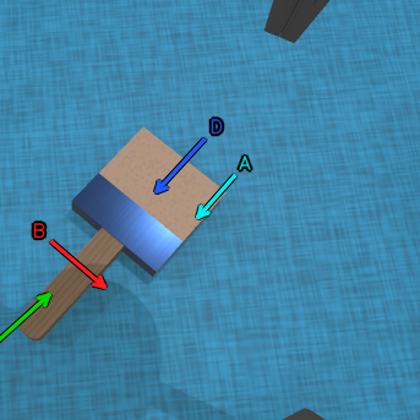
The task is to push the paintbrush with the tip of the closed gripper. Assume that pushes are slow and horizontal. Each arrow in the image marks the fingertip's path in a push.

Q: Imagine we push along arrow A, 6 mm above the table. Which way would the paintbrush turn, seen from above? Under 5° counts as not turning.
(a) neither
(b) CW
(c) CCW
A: b
